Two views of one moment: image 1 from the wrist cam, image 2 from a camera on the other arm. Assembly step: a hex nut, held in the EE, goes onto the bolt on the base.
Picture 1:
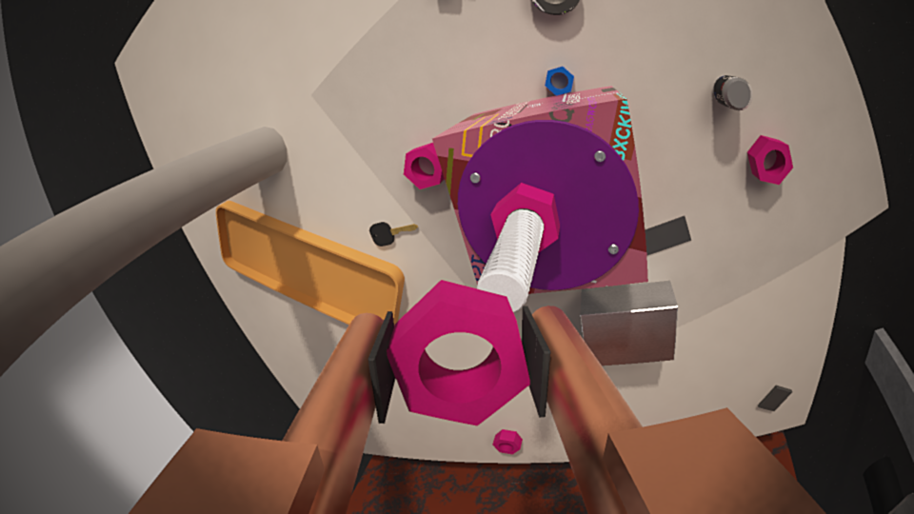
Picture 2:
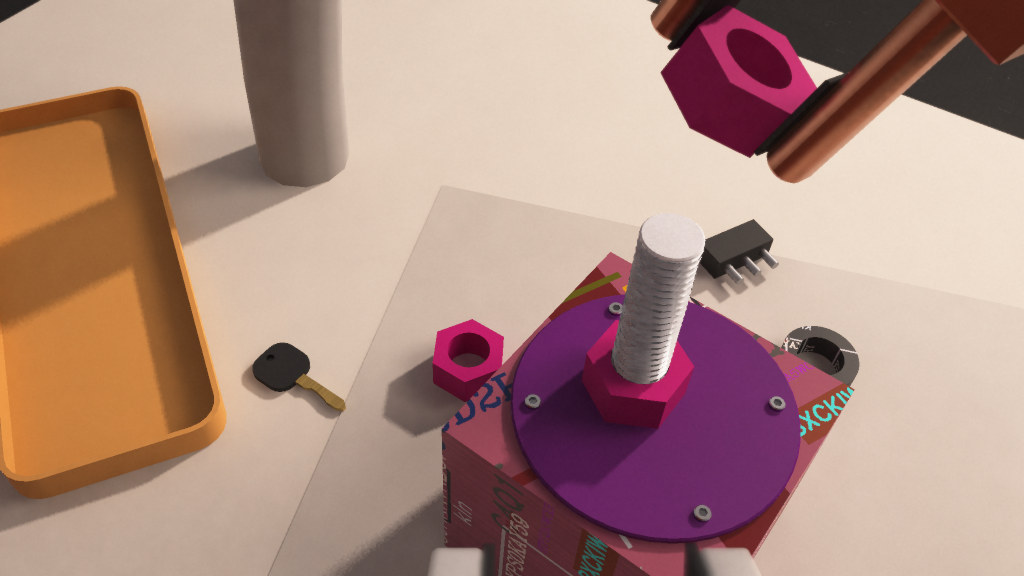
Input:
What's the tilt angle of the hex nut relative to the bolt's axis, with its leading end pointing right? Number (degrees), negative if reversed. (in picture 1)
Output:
-12

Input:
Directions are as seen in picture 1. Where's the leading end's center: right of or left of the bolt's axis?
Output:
Left

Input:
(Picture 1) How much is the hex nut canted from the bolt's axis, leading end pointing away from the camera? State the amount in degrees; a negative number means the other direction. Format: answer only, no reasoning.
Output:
+21

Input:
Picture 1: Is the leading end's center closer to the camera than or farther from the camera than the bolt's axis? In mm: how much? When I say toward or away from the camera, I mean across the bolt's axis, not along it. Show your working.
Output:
Picture 1: leading end at [458, 339], bolt at [501, 294]
Picture 2: leading end at [718, 103], bolt at [672, 235]
Let g be the gap along the axis, d the offset away from picture 1's camera, and s the offset to the right in picture 1
s ≈ -7.3 mm
In picture 1 it looks 16.0 mm out along the axis: 0.59 g + 0.8 d + 0.03 s = 16.0
In picture 2 it looks 36.7 mm out along the axis: 0.71 g - 0.44 d - 0.56 s = 36.7
Solving: g = 40.1 mm, d = -9.3 mm
Final answer: Closer, 9.3 mm

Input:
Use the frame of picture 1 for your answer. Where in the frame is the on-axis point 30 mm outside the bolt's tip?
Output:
[482, 346]

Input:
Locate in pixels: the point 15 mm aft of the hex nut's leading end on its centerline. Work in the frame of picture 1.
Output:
[459, 365]

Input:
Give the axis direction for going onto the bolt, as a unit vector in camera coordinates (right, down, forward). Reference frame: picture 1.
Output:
[0.29, -0.48, 0.83]

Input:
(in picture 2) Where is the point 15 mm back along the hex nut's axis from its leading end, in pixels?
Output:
[754, 63]

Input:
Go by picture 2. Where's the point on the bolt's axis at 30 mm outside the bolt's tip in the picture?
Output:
[692, 157]

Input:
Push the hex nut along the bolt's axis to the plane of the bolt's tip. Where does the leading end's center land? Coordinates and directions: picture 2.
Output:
[689, 210]

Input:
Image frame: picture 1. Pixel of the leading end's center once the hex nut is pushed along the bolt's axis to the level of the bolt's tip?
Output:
[490, 267]
